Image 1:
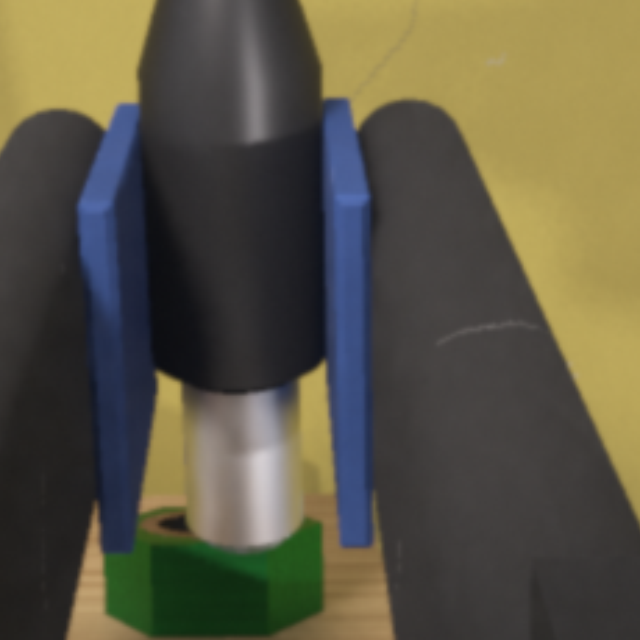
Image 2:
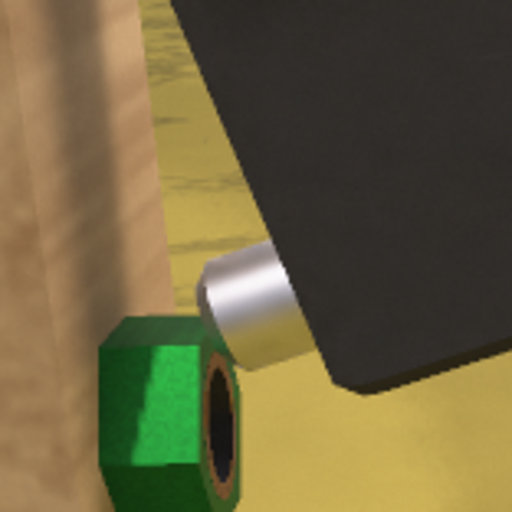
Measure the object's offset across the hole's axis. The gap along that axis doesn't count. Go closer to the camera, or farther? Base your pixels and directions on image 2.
Farther.

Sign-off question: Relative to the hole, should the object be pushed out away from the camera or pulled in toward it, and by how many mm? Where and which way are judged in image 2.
Out away from the camera, 5.1 mm

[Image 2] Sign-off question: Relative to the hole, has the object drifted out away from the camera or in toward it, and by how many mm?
In toward the camera, 5.1 mm

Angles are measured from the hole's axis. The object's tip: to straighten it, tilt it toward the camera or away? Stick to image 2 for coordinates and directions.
Toward, by 4°.

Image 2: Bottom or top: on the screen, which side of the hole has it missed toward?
top

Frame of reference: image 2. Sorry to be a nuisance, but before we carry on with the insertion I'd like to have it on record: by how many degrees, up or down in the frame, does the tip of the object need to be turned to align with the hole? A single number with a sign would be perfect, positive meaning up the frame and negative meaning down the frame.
+17°

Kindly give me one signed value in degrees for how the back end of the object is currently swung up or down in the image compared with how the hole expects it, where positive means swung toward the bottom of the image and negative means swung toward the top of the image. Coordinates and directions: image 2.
-17°
